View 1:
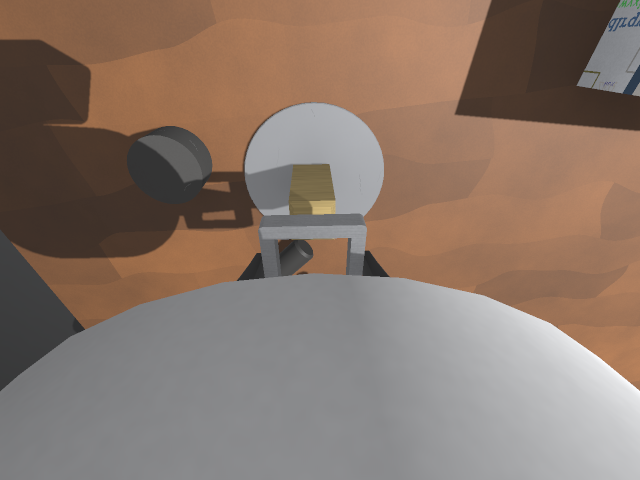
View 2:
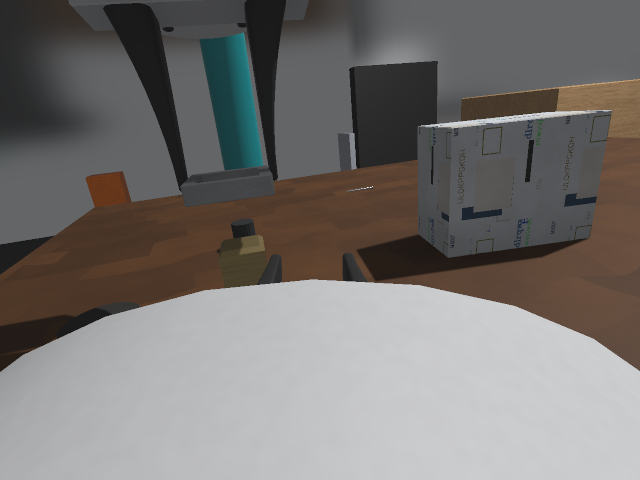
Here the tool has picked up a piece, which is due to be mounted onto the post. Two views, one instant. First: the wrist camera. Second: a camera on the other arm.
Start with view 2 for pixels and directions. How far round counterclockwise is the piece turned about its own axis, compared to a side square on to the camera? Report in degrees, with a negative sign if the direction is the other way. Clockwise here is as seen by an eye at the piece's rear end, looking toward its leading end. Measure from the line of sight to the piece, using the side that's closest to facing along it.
-3

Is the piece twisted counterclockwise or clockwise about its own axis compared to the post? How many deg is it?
0°
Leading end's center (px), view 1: (313, 255)
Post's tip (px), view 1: (312, 223)
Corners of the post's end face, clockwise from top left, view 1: (293, 207), (331, 206), (330, 238), (295, 238)
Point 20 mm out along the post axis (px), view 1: (313, 249)
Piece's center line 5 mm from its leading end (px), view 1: (313, 263)
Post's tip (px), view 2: (241, 242)
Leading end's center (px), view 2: (232, 192)
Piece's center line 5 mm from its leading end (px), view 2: (230, 181)
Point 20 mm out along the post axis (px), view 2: (233, 200)
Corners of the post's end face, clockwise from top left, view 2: (224, 240), (258, 234), (259, 245), (222, 251)
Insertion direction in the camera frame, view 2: [0.10, 0.94, 0.34]
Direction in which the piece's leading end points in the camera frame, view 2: [0.10, 0.94, 0.34]
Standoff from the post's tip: 23.5 mm
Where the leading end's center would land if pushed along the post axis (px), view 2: (241, 242)
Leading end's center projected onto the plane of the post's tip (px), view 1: (312, 223)
